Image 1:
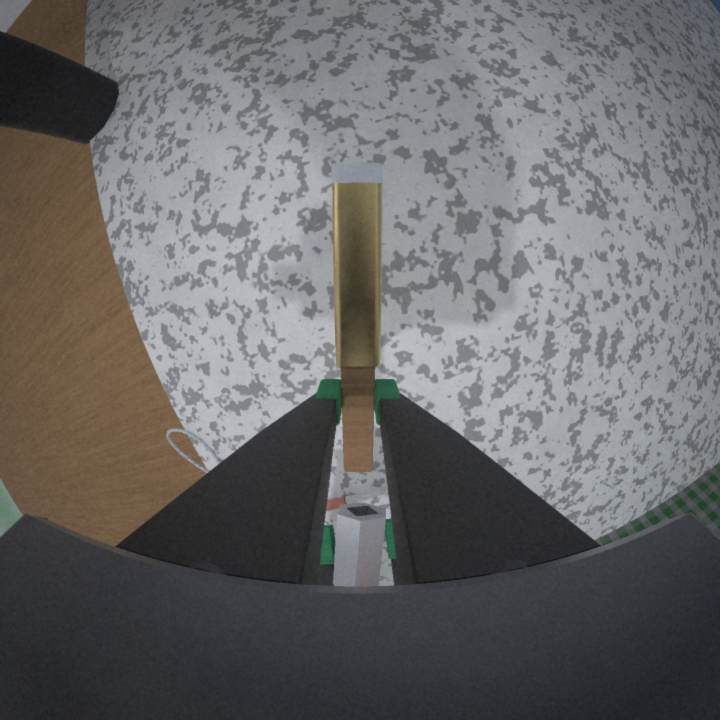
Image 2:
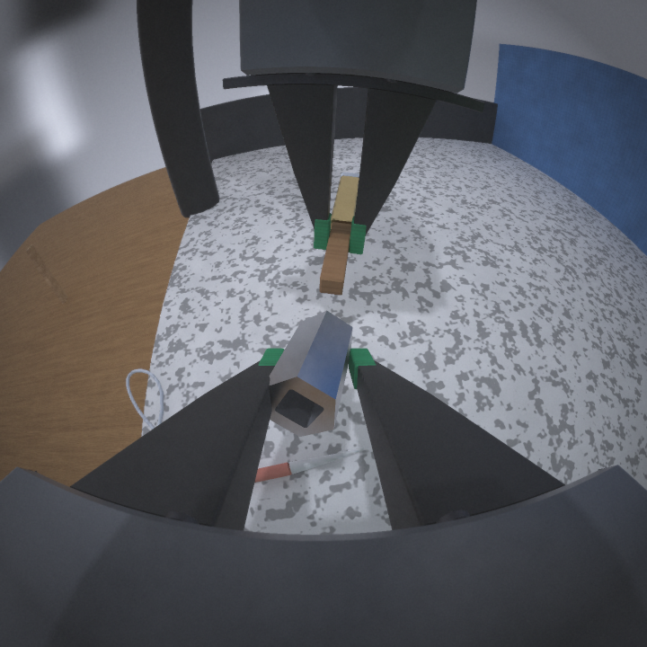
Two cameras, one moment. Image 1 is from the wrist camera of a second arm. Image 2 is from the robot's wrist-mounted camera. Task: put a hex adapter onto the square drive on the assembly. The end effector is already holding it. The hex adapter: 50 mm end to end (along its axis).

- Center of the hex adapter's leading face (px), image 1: (362, 510)
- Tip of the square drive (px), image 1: (358, 464)
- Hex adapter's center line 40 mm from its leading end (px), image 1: (357, 574)
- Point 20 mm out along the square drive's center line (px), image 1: (358, 494)
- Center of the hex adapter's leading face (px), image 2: (326, 337)
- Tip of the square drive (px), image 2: (331, 287)
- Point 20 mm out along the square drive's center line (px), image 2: (325, 317)
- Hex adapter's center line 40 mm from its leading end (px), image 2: (305, 391)
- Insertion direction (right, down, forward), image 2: [0.16, -0.83, 0.54]
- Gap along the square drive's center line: 31.7 mm
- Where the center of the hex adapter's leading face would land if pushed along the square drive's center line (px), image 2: (335, 287)
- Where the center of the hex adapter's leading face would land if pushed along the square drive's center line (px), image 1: (362, 465)
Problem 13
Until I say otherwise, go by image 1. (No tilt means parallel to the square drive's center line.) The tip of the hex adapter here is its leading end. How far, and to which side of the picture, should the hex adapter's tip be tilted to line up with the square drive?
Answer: 4° to the left
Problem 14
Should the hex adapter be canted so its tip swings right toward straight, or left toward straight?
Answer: Left
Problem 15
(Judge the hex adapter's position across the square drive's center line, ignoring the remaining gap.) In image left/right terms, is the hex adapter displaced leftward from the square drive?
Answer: No
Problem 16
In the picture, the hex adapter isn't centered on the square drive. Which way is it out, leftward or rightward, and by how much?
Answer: Rightward, 2.2 mm
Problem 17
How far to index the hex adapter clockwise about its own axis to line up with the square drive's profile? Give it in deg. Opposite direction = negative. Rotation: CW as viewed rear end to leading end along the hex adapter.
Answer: -24
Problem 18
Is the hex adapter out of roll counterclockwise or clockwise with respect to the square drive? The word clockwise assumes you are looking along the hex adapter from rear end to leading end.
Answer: Clockwise
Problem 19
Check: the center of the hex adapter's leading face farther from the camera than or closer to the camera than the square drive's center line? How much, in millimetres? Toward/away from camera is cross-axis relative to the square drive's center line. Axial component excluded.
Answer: Closer, 0.9 mm
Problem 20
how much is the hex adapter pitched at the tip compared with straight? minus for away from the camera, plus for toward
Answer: -29°
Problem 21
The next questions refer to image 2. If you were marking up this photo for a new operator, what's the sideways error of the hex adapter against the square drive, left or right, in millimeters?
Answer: Right, 2.1 mm
